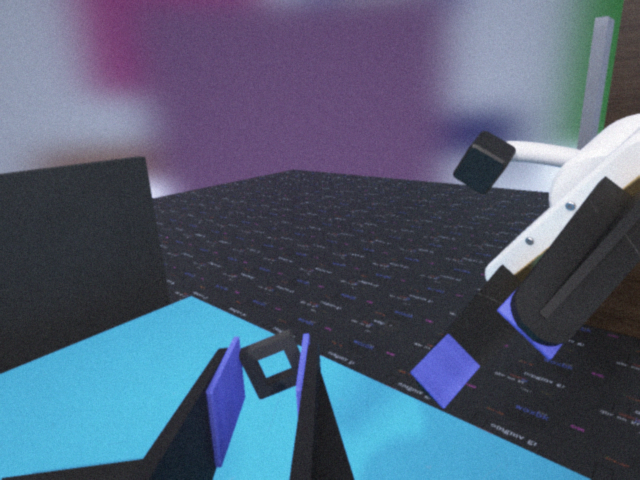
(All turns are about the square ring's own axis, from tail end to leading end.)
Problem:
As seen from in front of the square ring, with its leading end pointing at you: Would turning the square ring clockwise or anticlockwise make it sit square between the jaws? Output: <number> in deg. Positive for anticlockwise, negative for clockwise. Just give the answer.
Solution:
17

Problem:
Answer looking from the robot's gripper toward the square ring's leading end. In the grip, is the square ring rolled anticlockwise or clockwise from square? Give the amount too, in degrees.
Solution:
anticlockwise, 17 degrees
